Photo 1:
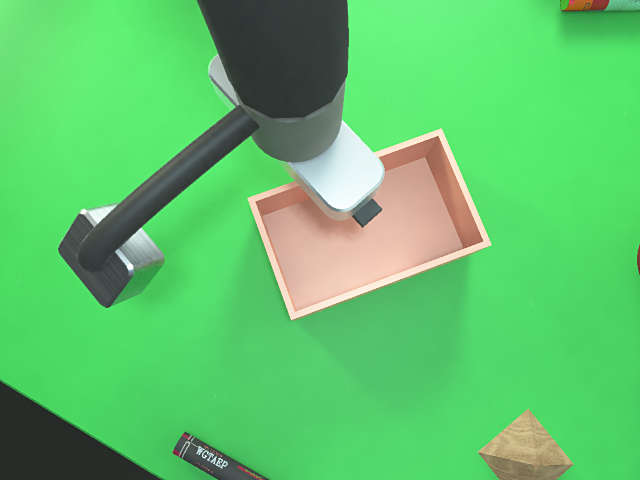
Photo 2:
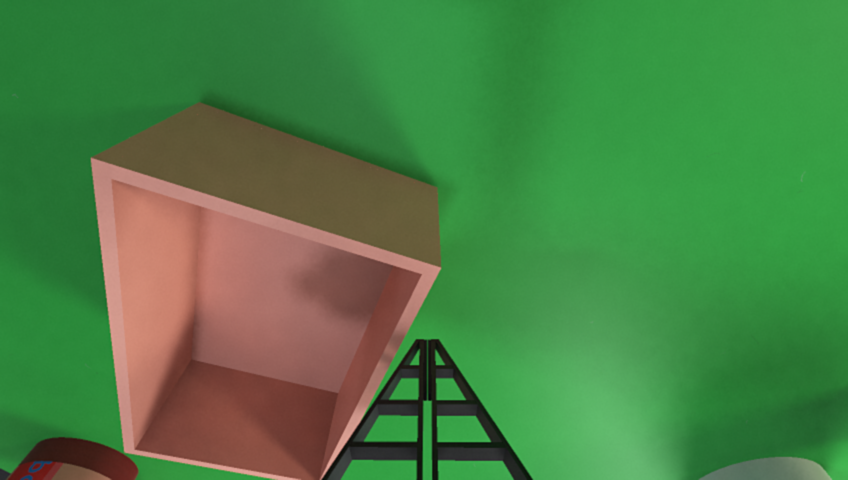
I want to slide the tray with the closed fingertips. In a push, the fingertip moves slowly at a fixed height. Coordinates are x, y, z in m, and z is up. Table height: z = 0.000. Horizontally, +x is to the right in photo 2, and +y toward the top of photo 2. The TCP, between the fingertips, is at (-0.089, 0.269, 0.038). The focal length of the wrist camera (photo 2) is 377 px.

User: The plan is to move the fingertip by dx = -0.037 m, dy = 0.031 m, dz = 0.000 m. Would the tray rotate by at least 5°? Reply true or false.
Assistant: true

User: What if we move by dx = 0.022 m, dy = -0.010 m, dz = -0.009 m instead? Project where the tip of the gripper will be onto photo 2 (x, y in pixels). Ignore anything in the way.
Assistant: (482, 342)

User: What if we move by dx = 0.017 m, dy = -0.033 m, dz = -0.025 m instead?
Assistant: (463, 349)

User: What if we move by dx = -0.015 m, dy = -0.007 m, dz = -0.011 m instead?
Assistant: (388, 332)

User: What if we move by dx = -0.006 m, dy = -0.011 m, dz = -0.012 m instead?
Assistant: (411, 338)

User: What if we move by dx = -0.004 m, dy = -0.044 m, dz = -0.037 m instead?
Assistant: (419, 345)
